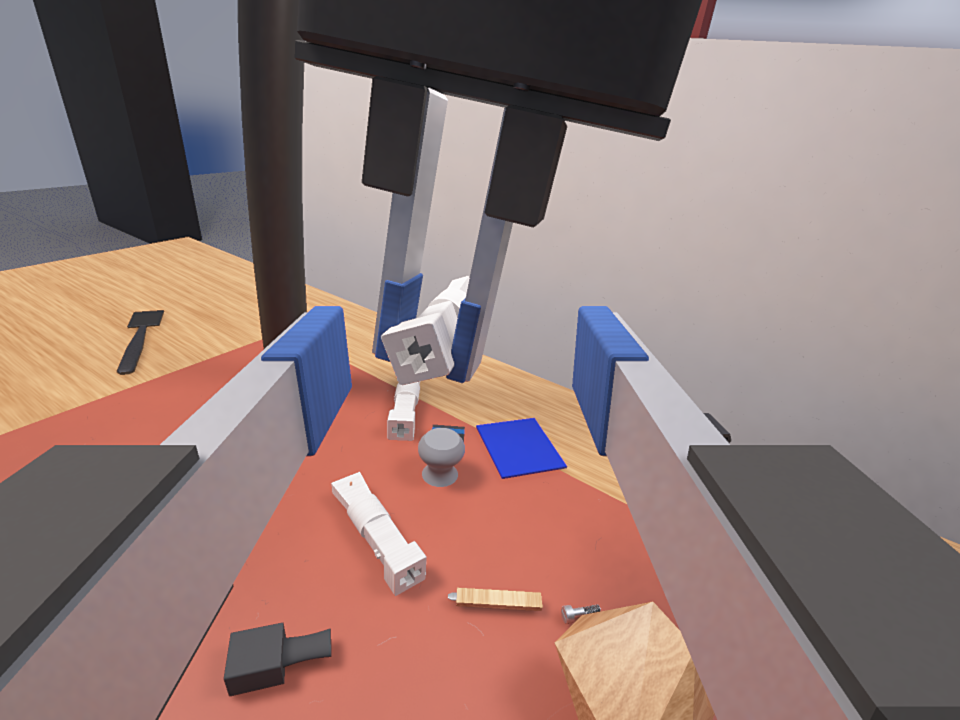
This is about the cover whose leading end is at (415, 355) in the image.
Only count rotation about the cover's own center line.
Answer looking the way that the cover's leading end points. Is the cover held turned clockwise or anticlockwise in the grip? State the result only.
Clockwise
